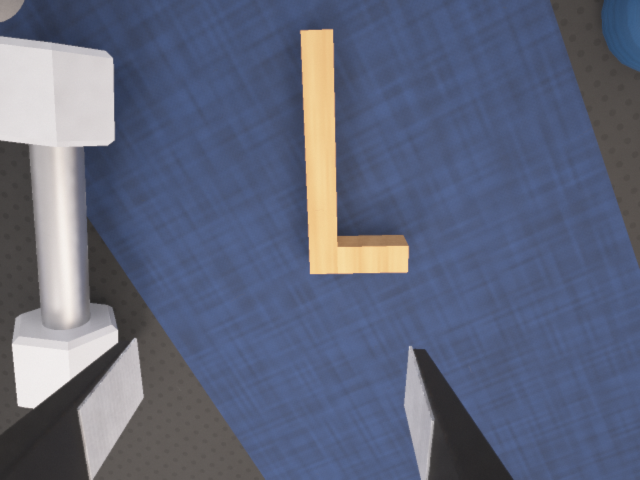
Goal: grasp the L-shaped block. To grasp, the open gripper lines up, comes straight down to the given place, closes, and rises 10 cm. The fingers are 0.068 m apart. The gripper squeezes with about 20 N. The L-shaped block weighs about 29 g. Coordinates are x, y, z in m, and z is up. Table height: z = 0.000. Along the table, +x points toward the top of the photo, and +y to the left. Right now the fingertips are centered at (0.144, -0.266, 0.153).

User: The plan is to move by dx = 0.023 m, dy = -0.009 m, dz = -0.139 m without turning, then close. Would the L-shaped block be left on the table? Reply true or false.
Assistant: false
